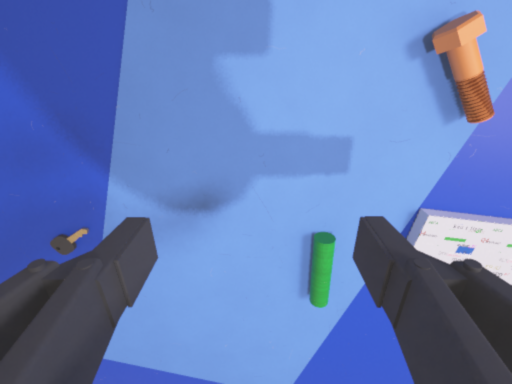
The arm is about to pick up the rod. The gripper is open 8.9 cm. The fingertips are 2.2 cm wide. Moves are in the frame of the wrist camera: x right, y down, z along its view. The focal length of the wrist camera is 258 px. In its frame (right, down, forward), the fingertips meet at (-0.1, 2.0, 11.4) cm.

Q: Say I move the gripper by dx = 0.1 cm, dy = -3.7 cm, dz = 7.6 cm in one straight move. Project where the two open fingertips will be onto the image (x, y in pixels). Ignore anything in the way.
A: (195, 170) and (316, 169)

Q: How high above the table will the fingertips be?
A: 2.7 cm

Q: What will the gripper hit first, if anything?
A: Nothing
